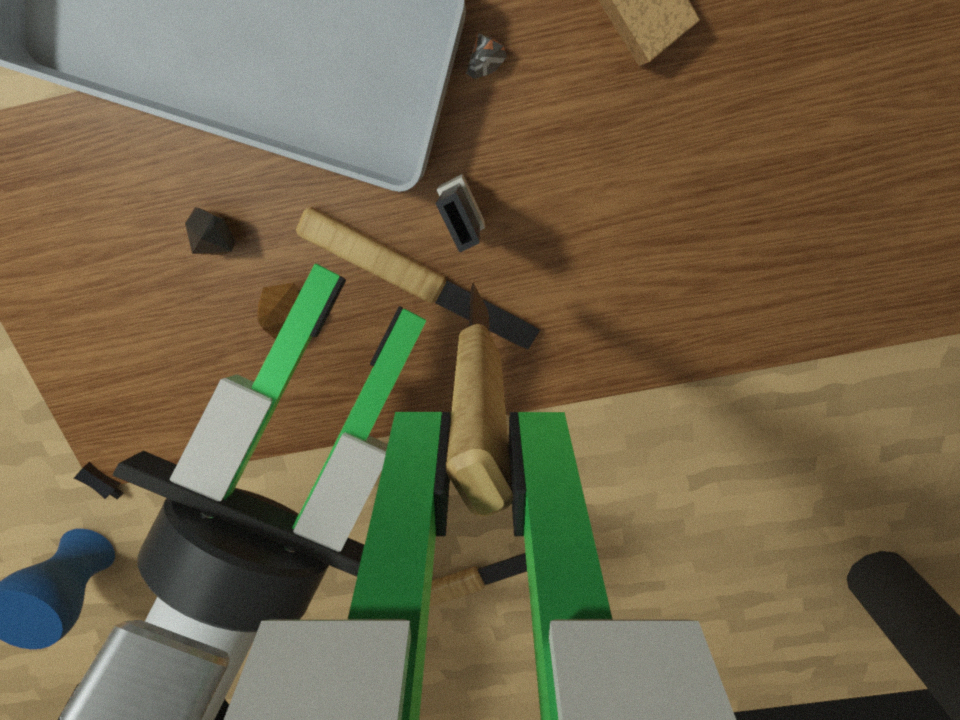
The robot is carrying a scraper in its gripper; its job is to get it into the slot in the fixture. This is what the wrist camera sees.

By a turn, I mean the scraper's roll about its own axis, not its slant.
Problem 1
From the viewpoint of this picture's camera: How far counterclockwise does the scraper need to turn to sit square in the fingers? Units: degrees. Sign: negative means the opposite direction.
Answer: -26
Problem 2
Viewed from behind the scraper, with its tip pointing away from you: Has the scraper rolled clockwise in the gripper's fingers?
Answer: no
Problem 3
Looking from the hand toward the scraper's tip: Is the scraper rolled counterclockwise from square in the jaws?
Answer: yes
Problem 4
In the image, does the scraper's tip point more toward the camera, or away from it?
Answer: away
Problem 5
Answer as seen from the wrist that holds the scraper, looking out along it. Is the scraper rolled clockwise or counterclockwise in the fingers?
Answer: counterclockwise
